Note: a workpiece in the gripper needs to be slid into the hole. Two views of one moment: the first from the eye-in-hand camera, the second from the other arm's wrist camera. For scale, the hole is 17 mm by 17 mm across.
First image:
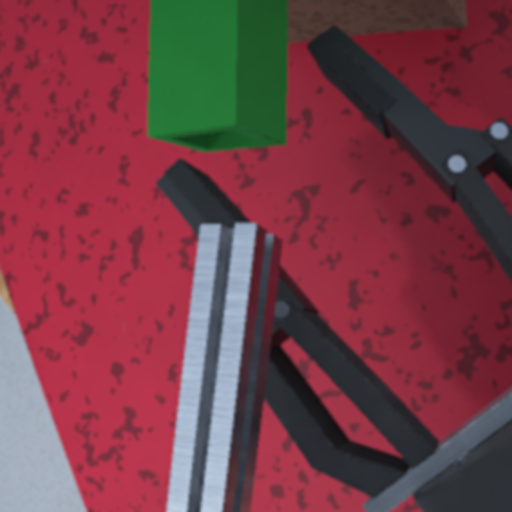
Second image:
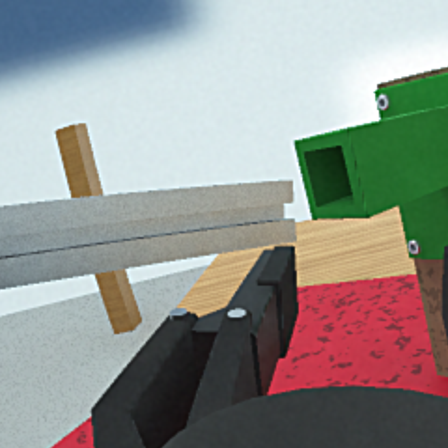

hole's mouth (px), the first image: x=218, y=140
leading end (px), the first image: x=242, y=232
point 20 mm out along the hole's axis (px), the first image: x=217, y=218
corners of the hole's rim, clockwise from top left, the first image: x=169, y=138, x=230, y=130, x=265, y=143, x=208, y=149
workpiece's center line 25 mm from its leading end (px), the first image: x=230, y=330
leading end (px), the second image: x=276, y=210
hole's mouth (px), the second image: x=328, y=177
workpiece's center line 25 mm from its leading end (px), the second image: x=187, y=220
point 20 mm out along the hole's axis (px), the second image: x=272, y=195
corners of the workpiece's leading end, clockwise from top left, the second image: x=258, y=181, x=292, y=179, x=296, y=241, x=262, y=238
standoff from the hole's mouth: 2.34 cm
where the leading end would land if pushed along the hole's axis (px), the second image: x=343, y=187
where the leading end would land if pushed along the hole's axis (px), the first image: x=243, y=140

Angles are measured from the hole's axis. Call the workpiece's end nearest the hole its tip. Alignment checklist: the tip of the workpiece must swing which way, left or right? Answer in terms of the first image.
left

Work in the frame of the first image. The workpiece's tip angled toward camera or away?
away

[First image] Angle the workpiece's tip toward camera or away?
toward

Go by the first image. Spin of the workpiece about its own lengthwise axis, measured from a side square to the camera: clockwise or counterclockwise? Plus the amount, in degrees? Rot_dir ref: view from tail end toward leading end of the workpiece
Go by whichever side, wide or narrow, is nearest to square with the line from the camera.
counterclockwise, 29°

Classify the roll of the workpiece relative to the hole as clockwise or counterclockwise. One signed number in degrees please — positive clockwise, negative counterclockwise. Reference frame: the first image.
3

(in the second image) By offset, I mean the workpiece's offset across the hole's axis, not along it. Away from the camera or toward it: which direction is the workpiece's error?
Toward the camera.

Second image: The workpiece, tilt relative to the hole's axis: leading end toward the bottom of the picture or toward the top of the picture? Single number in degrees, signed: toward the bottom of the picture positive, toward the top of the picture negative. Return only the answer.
11

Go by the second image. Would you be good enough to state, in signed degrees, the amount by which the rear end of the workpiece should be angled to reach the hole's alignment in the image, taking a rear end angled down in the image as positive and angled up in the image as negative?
+11°
